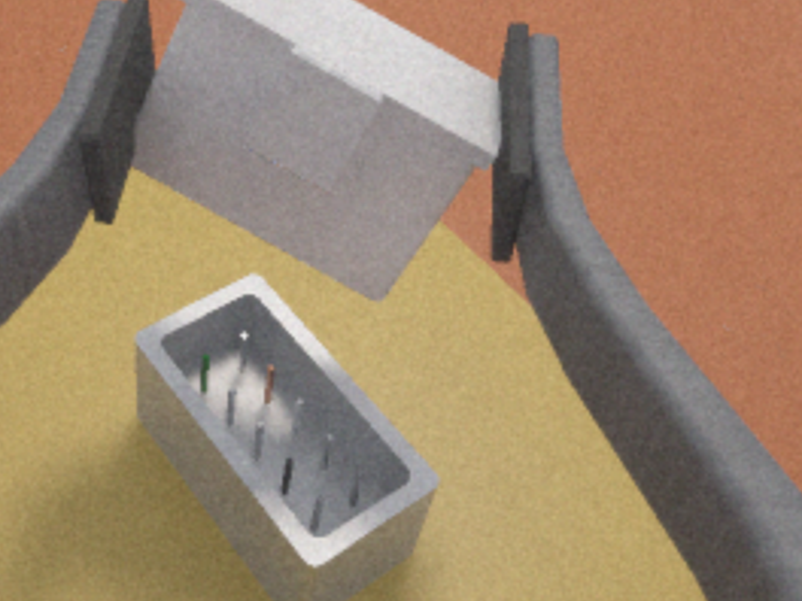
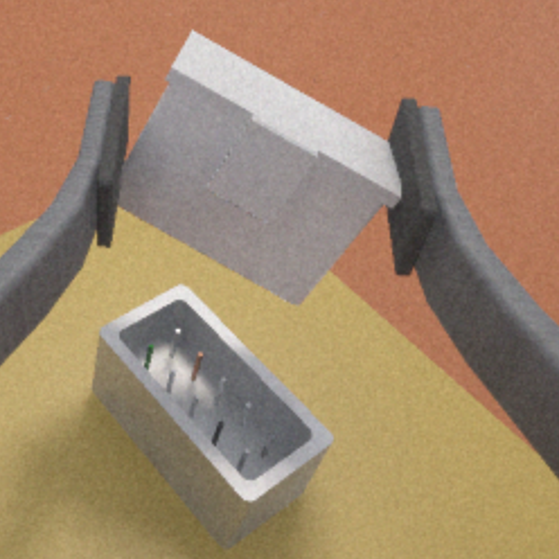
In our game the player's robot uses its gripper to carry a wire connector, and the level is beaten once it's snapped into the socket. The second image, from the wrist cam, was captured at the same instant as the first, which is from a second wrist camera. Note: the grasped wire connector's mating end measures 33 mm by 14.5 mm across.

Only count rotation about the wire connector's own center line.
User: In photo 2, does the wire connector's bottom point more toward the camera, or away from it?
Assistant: Away
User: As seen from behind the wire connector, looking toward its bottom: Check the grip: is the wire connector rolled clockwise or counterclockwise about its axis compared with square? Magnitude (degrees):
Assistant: 9 deg clockwise
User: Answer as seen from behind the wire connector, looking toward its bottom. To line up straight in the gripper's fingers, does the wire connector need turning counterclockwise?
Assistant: Yes
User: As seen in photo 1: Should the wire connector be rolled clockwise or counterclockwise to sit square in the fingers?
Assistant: Counterclockwise
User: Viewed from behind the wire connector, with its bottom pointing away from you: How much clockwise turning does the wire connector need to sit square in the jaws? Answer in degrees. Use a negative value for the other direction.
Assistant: -9
